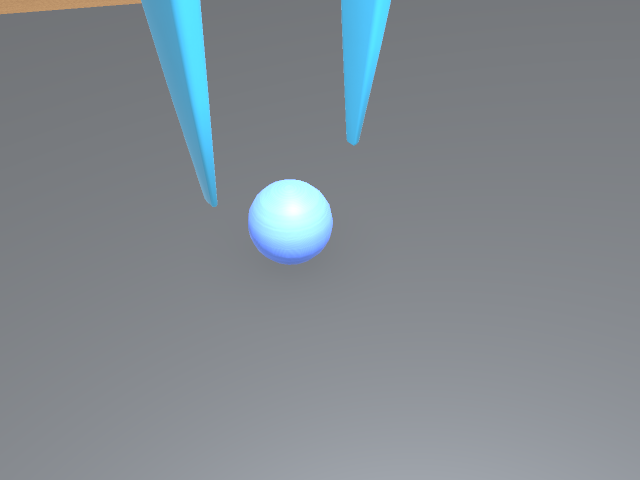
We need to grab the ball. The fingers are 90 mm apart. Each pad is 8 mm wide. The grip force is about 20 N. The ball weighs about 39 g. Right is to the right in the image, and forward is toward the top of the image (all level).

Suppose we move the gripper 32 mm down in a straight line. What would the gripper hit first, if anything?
Nothing
